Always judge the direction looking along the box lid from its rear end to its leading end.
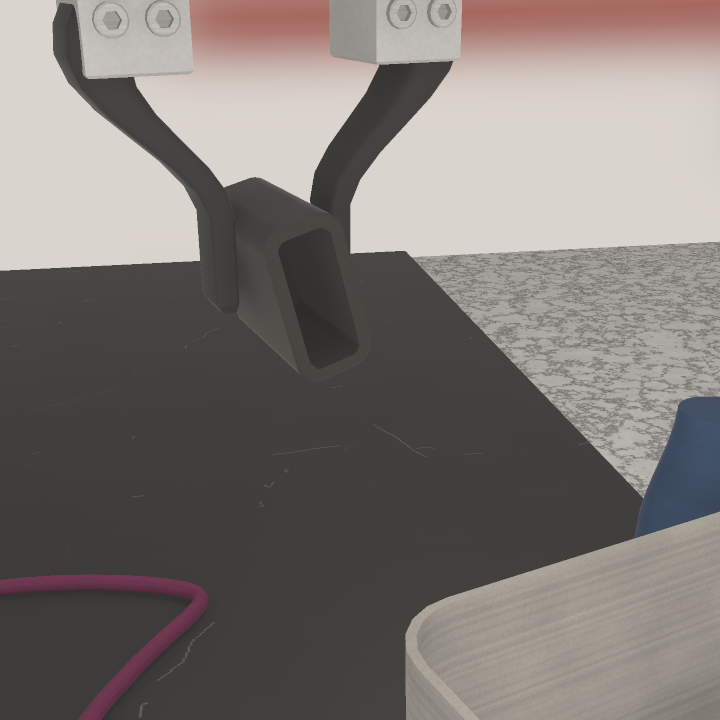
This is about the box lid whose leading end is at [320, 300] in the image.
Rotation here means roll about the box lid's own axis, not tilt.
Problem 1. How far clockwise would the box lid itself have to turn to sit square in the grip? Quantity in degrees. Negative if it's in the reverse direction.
-13.9
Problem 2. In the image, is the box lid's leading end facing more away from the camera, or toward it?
Toward
